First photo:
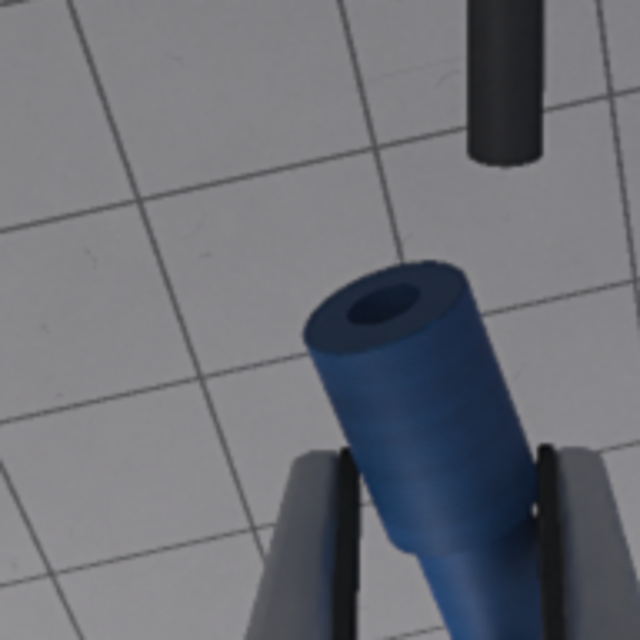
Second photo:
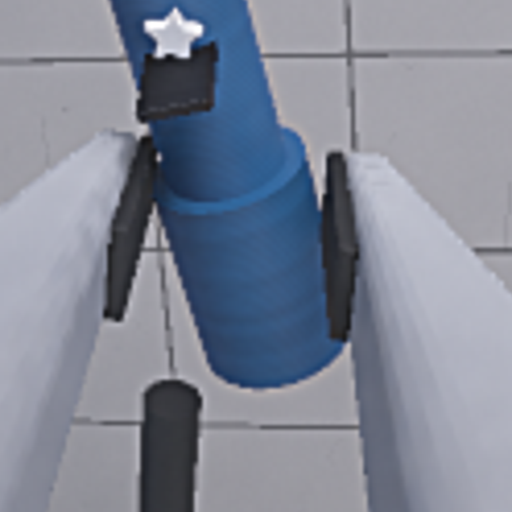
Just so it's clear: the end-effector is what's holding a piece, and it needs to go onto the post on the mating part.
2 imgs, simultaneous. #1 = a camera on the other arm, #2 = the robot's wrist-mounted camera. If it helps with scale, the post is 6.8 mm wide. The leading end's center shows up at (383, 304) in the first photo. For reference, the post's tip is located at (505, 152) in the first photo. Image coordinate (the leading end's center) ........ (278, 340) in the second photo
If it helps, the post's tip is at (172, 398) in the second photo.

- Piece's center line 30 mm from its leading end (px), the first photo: (485, 561)
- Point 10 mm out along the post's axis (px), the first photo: (504, 254)
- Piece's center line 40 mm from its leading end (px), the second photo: (183, 18)
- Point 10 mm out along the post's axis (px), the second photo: (176, 332)
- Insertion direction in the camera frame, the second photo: [-0.11, 0.83, 0.55]
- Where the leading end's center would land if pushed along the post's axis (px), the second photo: (268, 429)
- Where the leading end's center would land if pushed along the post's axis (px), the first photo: (379, 170)
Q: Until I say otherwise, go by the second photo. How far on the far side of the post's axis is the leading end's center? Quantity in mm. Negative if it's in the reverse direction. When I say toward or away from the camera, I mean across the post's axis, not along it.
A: -3.7
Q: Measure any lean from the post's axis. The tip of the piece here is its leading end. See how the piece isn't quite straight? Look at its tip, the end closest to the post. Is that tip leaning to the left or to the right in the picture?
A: Right
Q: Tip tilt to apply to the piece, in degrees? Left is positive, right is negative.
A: +18°
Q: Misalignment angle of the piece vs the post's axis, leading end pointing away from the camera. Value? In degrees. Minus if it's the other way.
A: 0
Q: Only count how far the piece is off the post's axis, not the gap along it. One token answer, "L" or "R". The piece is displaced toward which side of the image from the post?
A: R
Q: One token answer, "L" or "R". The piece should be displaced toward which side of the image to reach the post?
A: L
